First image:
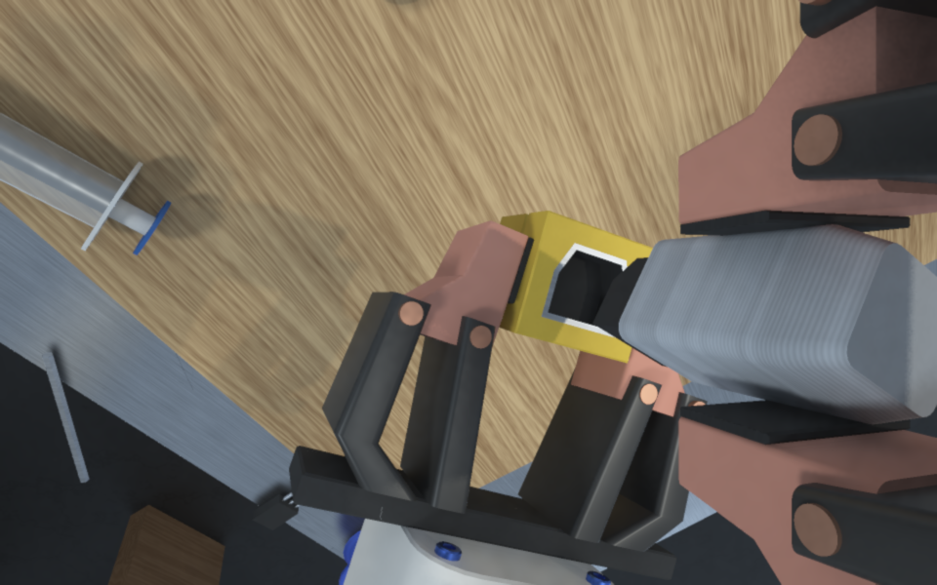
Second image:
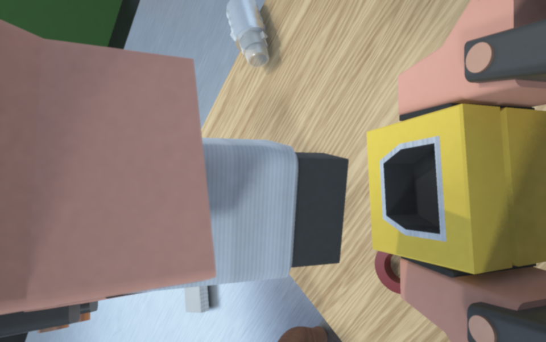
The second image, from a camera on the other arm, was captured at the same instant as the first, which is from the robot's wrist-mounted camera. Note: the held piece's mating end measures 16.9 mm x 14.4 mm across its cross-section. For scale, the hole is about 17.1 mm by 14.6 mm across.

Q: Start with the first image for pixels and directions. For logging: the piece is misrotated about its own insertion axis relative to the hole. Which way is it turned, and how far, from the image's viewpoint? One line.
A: clockwise 13.2 degrees
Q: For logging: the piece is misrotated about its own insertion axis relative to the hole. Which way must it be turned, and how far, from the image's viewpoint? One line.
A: counterclockwise 13.2 degrees
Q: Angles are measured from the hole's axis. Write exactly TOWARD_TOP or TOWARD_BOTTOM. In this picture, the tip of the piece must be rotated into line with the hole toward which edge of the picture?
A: TOWARD_TOP
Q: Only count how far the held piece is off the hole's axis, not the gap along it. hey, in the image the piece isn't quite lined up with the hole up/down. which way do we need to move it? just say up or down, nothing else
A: up
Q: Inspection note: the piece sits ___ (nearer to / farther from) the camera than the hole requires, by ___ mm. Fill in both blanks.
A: Nearer to, 2 mm
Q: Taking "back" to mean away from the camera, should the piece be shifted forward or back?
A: back
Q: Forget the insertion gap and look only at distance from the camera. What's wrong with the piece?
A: Too close to the camera.
